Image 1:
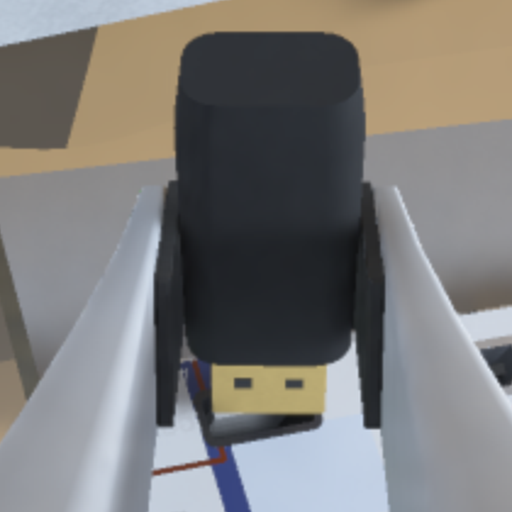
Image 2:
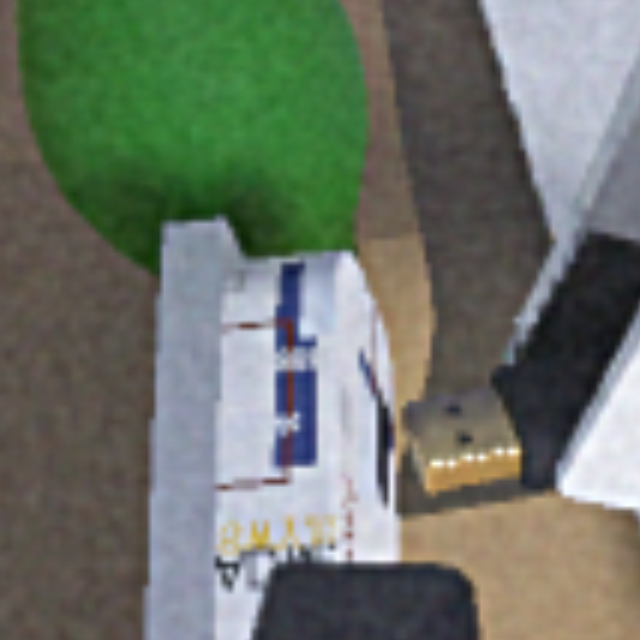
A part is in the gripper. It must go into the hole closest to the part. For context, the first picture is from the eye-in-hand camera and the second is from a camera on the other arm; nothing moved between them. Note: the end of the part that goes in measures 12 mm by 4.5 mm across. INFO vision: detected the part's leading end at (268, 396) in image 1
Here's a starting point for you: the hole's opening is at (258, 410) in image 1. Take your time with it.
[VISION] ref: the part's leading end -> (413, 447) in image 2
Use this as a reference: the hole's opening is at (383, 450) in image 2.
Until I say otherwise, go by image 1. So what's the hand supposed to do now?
Tilt the part's rear end 17° right and 10° down in the image, pivoting on its tip. Roll it 20° counterclockwise, as seen from its rear end. Then guide it straight in.
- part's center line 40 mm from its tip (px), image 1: (269, 141)
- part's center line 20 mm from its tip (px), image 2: (571, 416)
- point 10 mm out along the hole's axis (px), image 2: (464, 442)
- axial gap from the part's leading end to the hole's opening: 3.7 mm
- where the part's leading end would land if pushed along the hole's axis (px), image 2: (383, 450)
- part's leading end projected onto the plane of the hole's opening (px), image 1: (258, 410)
